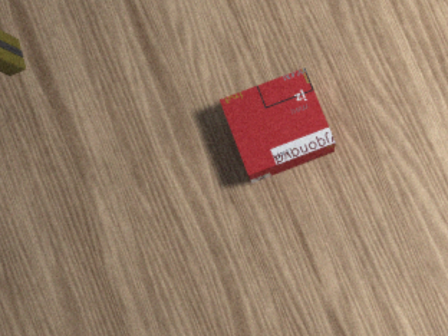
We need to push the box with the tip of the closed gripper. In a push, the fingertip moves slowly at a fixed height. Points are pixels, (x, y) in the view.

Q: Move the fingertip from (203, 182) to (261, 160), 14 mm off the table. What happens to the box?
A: It slides, and turns counterclockwise by about 10° (seen from above).
